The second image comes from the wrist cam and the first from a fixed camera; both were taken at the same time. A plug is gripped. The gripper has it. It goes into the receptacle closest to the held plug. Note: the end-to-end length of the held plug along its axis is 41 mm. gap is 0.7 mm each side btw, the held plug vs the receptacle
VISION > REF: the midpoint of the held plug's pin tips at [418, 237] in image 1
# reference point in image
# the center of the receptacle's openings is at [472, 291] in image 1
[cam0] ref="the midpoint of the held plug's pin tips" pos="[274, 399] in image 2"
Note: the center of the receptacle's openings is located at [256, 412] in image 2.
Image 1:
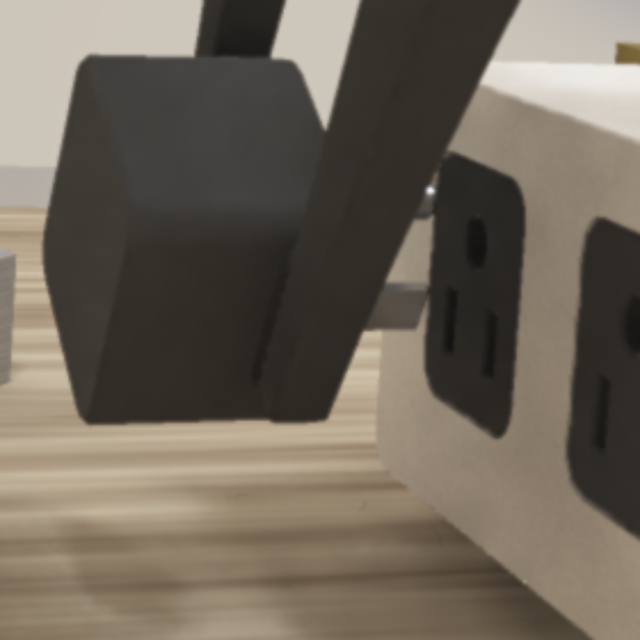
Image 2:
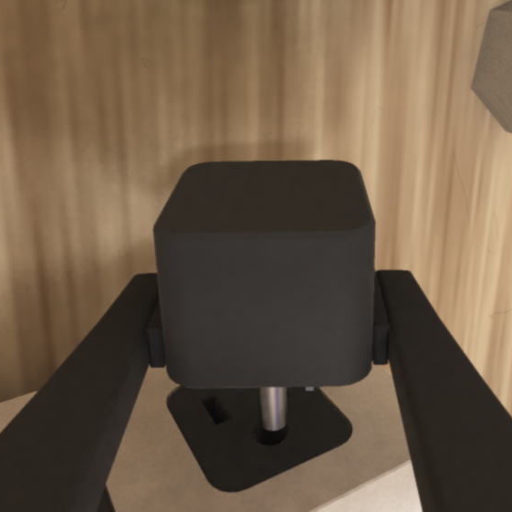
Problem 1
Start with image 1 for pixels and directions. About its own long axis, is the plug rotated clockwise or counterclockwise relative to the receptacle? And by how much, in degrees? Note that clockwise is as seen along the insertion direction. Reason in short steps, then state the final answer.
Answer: Across its tip, its midline runs from [402, 289] to [434, 184]
Matched to the receptacle, that would run from [413, 305] to [422, 169]
So it's rolled about 30° clockwise
=> clockwise, 30°
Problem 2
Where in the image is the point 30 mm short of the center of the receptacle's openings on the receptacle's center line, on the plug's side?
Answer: [231, 294]
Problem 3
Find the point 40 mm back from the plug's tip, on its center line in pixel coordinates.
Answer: [87, 238]
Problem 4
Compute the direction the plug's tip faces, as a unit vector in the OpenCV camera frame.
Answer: [0.93, 0.02, 0.37]
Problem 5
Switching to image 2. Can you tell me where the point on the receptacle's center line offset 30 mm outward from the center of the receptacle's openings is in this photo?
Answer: [250, 274]
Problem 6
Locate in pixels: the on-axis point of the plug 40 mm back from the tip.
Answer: [268, 194]
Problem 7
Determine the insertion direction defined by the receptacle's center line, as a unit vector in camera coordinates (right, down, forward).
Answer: [0.01, 0.95, 0.31]
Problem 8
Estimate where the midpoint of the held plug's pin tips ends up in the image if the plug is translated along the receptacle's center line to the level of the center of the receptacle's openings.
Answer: [275, 431]
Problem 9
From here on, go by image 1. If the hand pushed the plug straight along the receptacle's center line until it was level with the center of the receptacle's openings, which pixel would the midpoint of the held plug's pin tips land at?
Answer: [473, 237]
